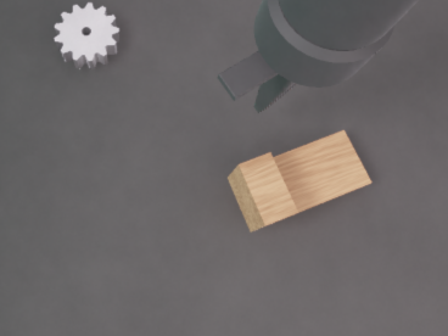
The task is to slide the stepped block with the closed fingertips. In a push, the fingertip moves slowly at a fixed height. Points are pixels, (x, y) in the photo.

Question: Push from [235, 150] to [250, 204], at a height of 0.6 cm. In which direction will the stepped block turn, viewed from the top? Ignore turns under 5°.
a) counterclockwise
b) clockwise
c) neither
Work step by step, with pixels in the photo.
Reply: In the photo, it goes mostly down.
The center of mass is at [286, 183]. Projected to the push's height, it's at [283, 186].
The push's line passes left of the center of mass.
Pushing down, left of the center of mass, turns it counterclockwise.
Answer: a
